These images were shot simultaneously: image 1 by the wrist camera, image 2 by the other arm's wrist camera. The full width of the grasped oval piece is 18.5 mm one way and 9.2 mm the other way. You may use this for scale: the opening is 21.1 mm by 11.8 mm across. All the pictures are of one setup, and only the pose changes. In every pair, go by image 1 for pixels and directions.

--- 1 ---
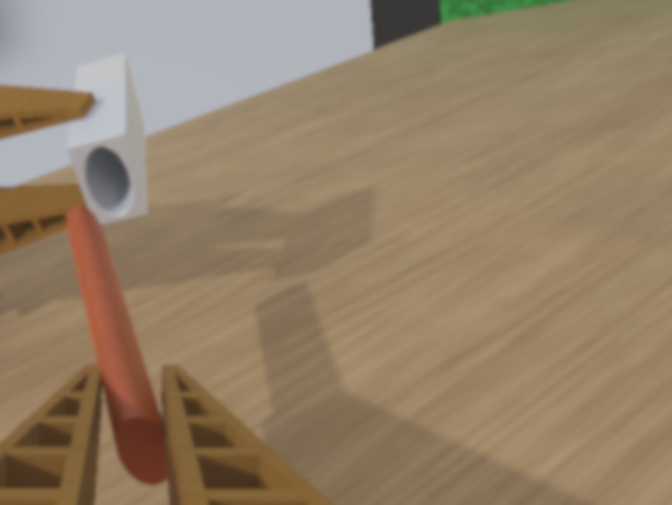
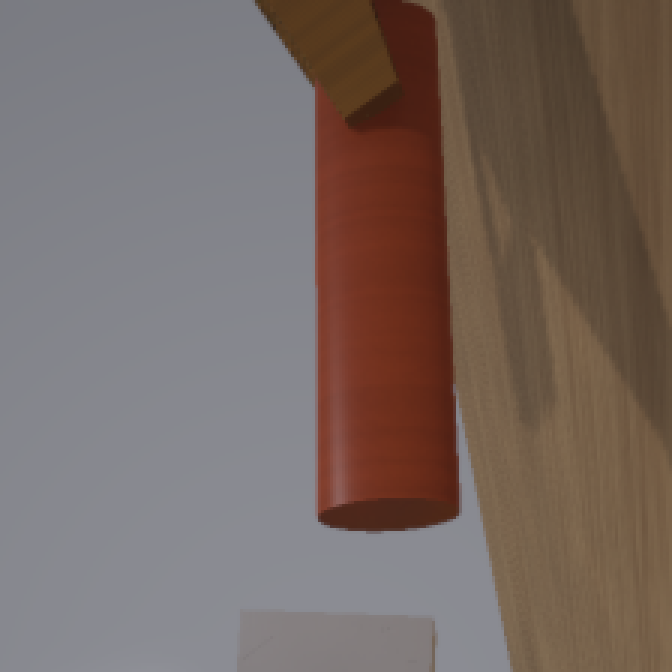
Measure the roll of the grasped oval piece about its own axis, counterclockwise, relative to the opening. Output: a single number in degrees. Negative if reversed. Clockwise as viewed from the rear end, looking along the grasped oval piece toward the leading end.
+1.9
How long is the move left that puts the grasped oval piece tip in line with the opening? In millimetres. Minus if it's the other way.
-5.2
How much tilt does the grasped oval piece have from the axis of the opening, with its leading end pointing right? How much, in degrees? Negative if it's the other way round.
-9.4
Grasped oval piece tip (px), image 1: (86, 235)

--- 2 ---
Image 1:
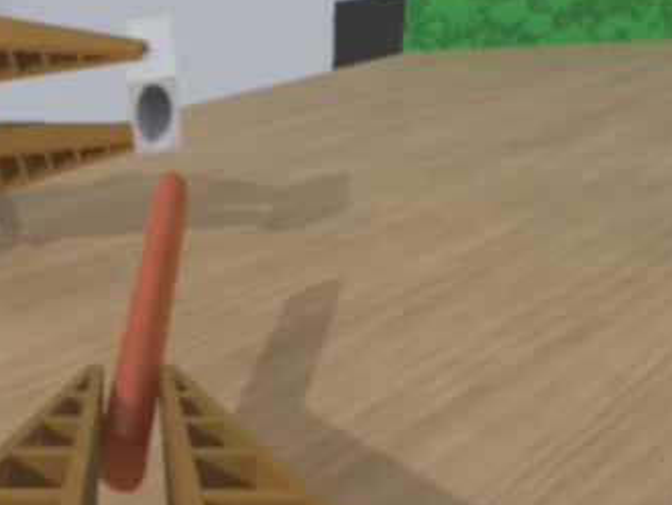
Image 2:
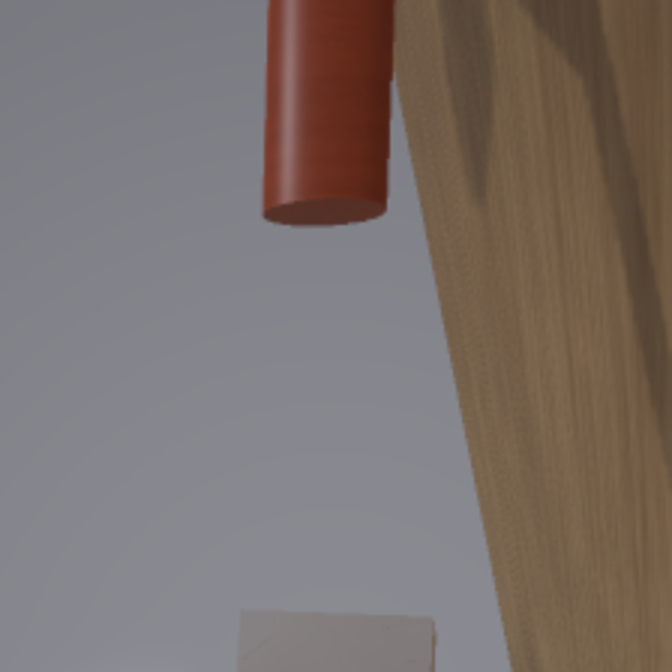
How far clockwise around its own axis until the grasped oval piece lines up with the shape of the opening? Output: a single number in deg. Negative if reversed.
-7.0
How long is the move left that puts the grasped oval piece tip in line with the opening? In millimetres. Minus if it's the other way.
+2.9
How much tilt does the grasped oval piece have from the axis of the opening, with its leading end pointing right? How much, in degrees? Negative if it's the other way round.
+8.7
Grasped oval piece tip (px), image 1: (170, 202)

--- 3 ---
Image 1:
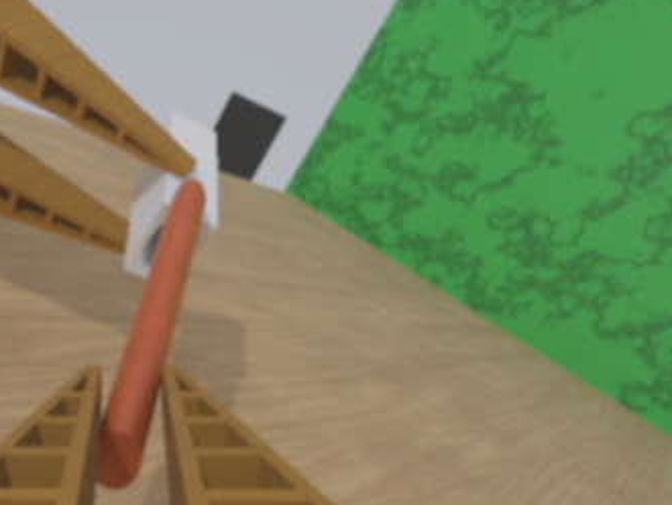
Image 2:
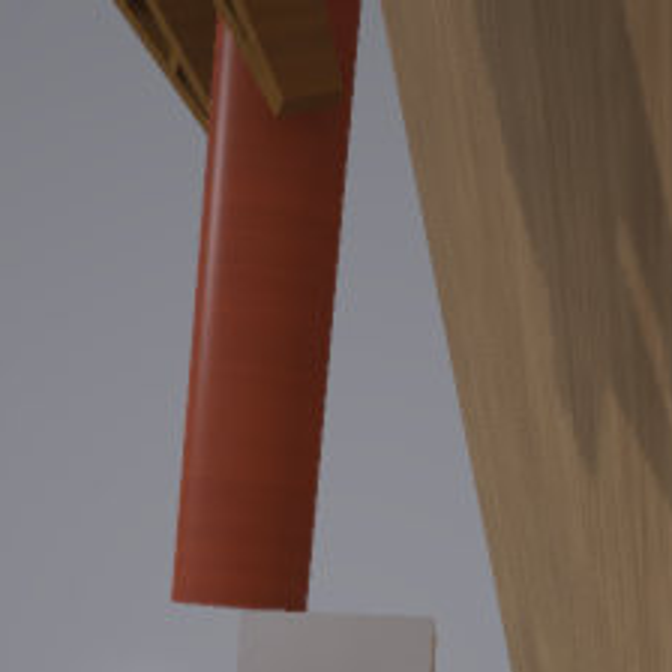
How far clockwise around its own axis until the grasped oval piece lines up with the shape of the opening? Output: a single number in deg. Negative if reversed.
+15.9
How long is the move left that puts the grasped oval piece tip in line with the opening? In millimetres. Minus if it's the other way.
+4.3
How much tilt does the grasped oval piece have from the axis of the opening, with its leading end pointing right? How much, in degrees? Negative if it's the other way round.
+7.6
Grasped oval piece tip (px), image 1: (186, 209)
